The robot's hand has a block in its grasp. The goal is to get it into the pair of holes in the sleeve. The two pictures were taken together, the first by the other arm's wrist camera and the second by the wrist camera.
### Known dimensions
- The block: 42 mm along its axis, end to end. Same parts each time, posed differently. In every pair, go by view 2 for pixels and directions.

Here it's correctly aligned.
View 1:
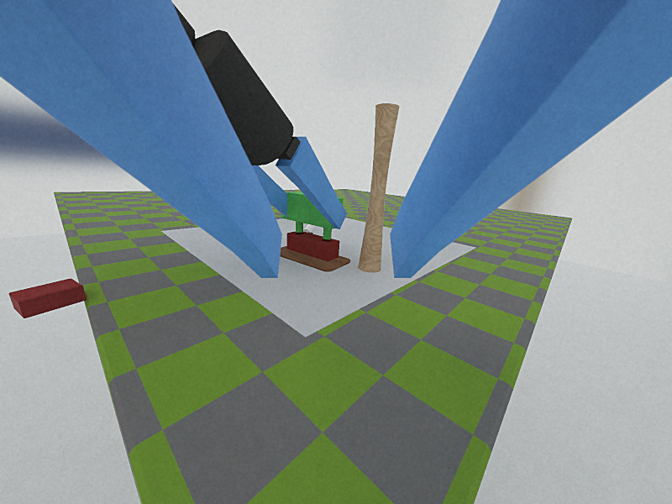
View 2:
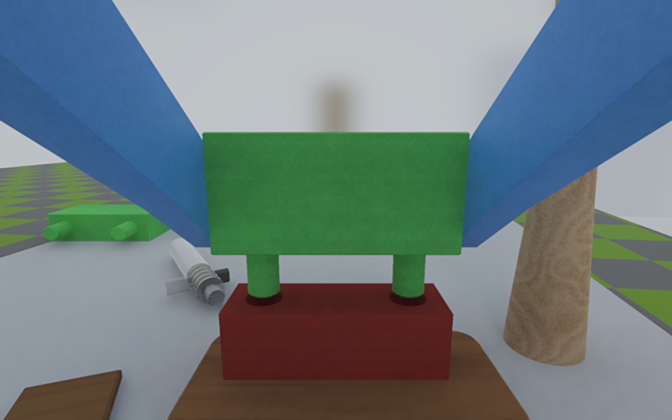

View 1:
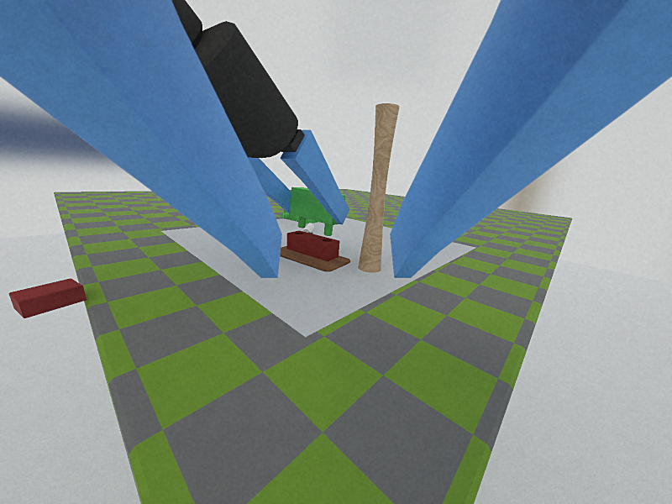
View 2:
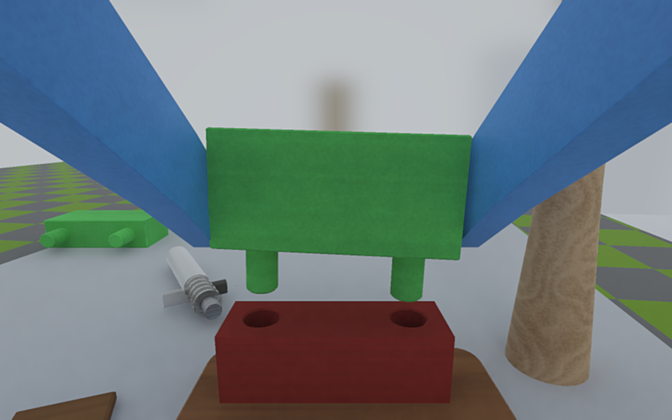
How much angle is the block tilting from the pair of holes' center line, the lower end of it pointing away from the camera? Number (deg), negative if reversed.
-1

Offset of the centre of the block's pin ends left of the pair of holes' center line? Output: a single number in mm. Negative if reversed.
0

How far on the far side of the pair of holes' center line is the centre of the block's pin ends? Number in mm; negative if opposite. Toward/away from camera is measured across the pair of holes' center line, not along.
3

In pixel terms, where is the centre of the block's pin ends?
[333, 292]

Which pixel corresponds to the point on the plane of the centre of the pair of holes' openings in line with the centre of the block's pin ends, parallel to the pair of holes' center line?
[333, 312]

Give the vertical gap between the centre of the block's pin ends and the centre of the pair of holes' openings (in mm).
6

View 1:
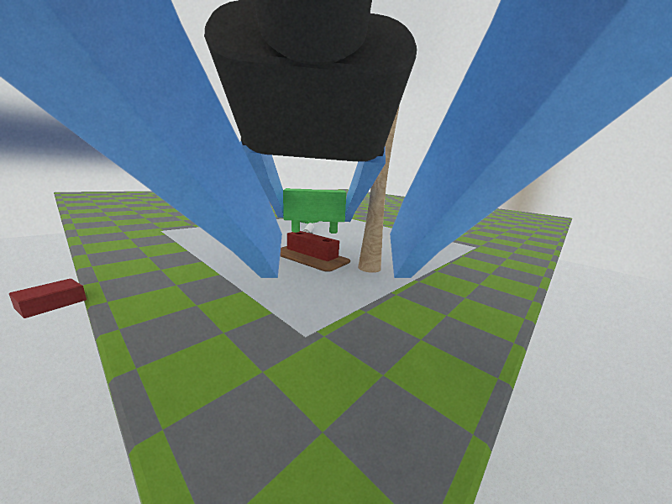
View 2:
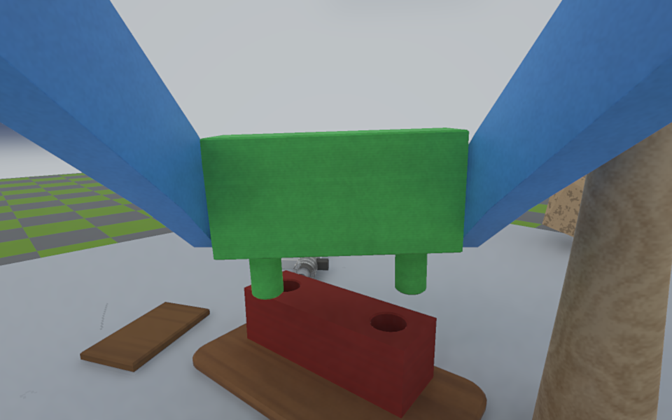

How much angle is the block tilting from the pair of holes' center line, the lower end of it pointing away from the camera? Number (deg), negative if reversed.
2

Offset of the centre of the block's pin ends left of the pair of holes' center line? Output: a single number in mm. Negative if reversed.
-2

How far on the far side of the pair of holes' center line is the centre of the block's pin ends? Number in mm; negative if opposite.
-8

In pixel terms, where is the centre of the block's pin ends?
[339, 290]

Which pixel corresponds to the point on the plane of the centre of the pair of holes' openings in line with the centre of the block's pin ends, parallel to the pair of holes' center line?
[339, 314]

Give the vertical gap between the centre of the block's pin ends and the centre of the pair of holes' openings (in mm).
7

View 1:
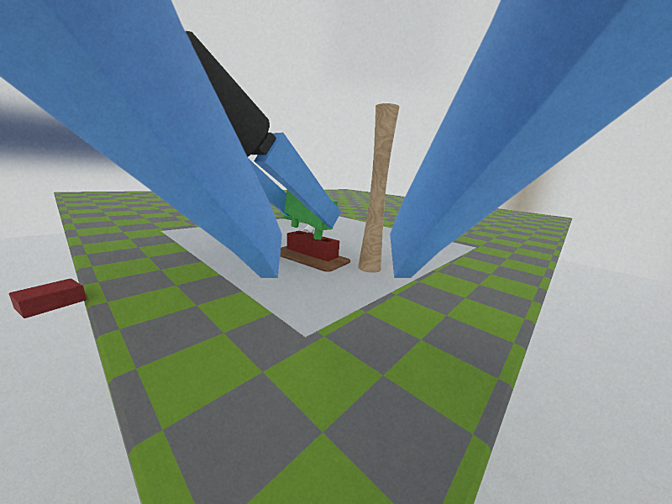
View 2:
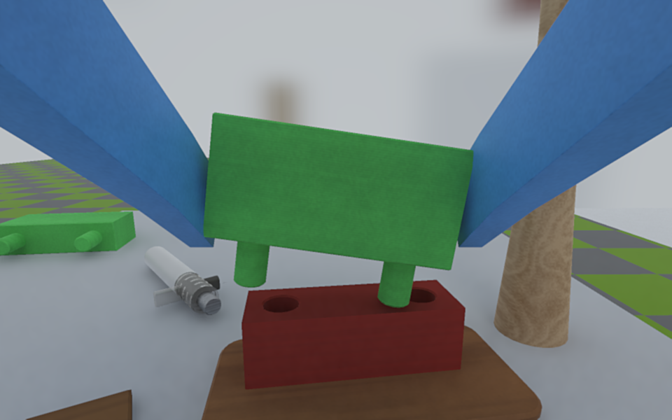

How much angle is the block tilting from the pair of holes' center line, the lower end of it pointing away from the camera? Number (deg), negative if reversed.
-2

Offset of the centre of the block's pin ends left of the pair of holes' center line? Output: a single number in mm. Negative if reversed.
8

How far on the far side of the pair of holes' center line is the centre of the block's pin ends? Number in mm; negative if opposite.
-3

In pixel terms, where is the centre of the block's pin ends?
[321, 291]

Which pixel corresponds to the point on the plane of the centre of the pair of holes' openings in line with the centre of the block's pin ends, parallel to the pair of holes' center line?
[321, 303]

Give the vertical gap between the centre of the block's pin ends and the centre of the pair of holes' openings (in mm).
3
